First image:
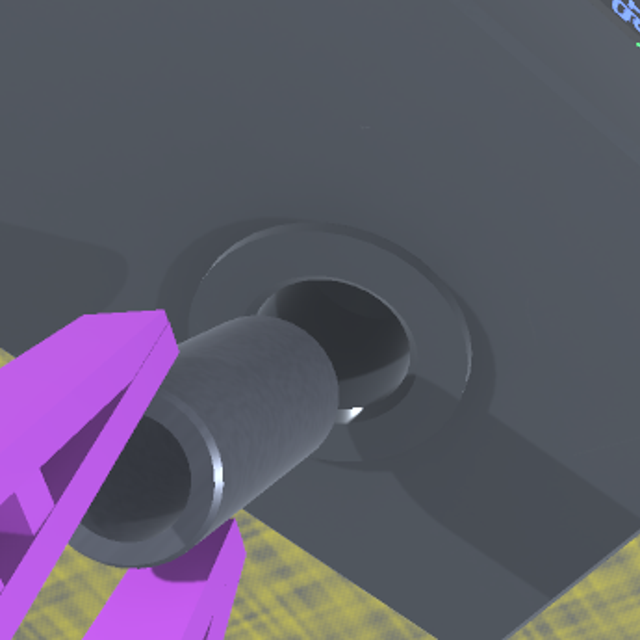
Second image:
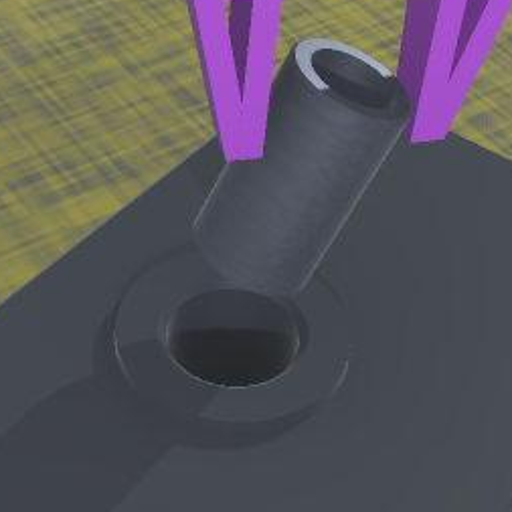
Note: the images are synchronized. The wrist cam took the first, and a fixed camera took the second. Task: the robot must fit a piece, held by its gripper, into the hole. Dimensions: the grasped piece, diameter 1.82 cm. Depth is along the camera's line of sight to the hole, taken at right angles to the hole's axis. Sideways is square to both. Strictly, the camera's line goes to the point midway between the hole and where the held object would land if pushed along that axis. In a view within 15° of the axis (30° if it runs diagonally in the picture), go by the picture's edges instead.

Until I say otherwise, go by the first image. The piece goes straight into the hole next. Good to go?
No. Swing the piece's tail end 13° to the right and 18° away from the viewer, pivoting on its tip. Move the piece 4.7 mm to the right. Then slide it straight in.
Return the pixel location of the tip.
x=261, y=392
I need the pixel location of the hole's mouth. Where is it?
x=328, y=351
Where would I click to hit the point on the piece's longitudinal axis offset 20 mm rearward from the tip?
x=181, y=441
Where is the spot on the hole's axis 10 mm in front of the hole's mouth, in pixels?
x=304, y=400
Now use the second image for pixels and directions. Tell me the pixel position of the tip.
x=250, y=250
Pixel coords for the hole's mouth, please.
x=233, y=330
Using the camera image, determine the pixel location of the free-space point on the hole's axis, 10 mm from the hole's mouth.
x=237, y=281
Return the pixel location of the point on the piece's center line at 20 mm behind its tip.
x=313, y=145
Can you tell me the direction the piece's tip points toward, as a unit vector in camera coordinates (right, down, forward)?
[-0.42, 0.75, 0.51]
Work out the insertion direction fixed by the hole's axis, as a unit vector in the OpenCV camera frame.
[-0.06, 0.77, 0.63]
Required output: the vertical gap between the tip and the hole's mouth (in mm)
11.9 mm
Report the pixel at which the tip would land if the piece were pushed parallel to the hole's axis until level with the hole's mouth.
x=245, y=309
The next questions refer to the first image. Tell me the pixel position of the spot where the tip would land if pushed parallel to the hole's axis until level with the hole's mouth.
x=293, y=335
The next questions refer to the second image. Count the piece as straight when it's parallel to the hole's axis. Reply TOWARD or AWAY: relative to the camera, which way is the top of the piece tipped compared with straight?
AWAY
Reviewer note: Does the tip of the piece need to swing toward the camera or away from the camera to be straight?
The tip needs to swing 7° away from the camera.
